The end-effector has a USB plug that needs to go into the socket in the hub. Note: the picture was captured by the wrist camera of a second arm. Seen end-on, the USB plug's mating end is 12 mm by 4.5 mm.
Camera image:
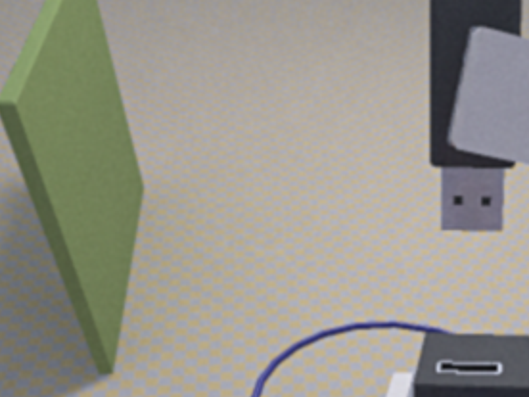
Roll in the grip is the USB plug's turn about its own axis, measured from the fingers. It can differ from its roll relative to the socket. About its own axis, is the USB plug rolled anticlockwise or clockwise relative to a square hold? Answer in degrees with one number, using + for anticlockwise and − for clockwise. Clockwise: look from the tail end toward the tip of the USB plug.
-11.4

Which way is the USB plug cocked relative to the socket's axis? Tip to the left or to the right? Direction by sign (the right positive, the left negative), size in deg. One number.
0.0

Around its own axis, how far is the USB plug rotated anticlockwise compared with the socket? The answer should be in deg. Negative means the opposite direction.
0.0
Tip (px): (471, 228)
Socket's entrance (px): (469, 367)
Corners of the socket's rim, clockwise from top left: (440, 362), (498, 364), (498, 372), (439, 371)
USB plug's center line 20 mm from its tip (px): (473, 120)
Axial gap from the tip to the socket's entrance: 29.2 mm
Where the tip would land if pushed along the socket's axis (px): (468, 367)
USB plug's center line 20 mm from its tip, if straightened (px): (473, 120)
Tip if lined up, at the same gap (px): (471, 228)
